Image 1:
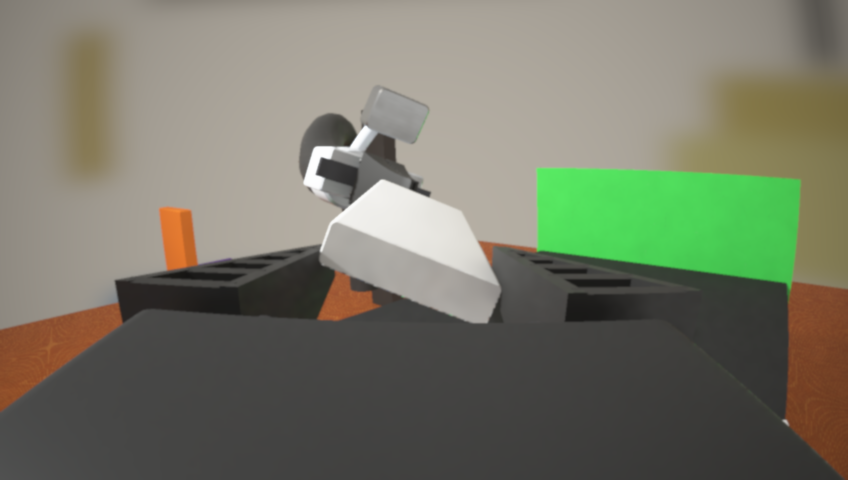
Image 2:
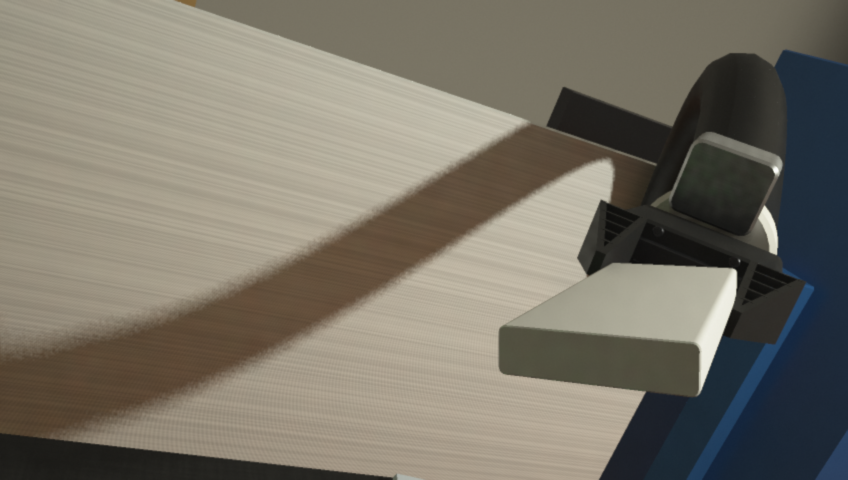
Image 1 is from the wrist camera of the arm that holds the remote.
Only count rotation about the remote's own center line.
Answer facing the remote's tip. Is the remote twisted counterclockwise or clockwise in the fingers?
Counterclockwise
